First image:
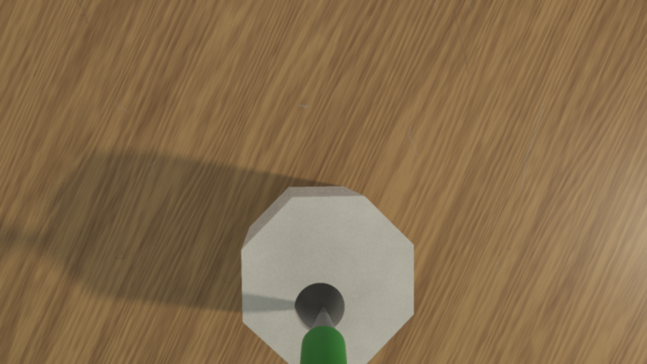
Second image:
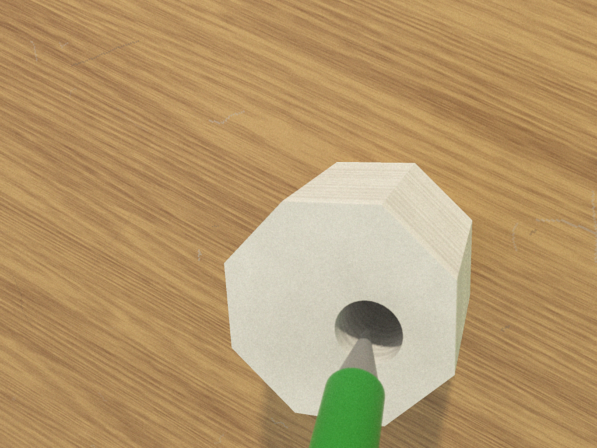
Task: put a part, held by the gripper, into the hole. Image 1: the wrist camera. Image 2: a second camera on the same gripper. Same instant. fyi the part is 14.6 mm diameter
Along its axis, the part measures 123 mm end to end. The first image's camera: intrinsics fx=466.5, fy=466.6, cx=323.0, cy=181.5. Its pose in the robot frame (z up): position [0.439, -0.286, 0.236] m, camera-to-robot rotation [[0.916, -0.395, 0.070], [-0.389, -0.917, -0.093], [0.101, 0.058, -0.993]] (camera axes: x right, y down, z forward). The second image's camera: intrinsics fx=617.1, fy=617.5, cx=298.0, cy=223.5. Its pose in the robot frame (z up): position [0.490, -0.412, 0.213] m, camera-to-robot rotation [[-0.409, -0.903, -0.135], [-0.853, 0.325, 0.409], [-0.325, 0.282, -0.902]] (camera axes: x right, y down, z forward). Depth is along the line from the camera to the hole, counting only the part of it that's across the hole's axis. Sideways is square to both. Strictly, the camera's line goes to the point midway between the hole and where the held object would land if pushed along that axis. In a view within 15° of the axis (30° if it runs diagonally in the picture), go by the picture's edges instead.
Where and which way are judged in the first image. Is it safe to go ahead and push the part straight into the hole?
Not yet. Swing the part's back end 7 deg to the right and 5 deg nearer to the camera, pivoting on its leading end. Then push it straight in.
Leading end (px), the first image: (323, 309)
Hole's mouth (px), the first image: (319, 307)
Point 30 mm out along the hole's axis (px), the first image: (328, 337)
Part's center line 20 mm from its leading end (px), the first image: (323, 334)
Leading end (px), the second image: (366, 331)
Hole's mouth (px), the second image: (368, 332)
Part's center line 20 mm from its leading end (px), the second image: (358, 374)
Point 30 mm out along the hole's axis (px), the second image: (340, 388)
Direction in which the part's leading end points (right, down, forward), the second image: [0.20, -0.38, 0.90]
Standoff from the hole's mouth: 1.8 mm
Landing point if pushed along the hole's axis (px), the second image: (368, 328)
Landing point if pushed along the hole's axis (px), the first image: (323, 307)
